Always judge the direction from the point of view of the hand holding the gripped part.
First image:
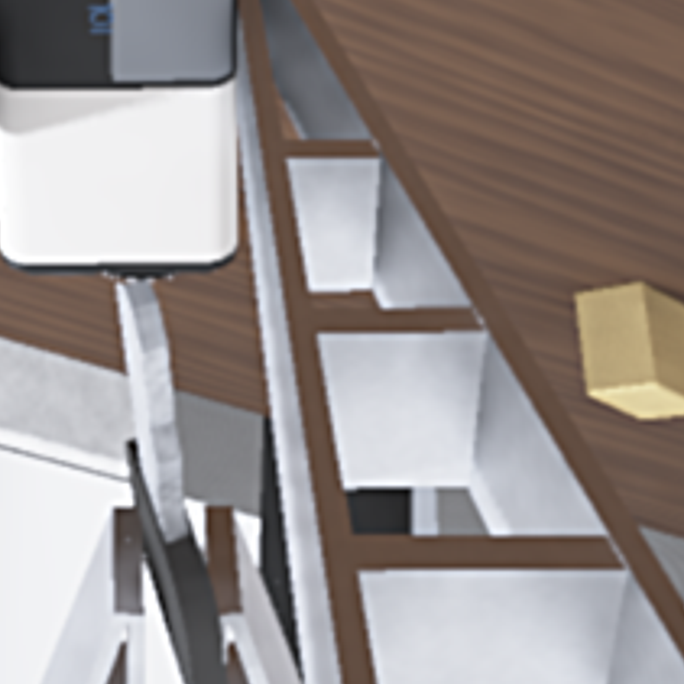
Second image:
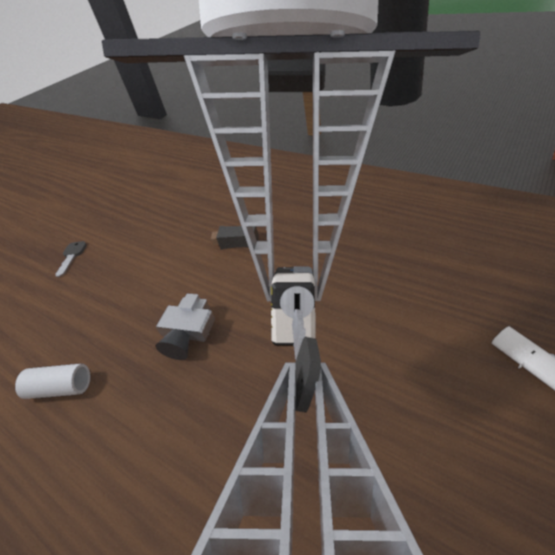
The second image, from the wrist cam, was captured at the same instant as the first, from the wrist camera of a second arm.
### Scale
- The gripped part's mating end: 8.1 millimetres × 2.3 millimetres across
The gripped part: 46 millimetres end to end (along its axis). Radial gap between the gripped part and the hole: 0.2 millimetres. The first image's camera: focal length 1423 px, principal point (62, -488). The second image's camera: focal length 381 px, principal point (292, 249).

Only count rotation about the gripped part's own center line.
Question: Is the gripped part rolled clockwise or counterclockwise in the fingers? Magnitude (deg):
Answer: Clockwise, 16°
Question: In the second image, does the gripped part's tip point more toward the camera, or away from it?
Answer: Away
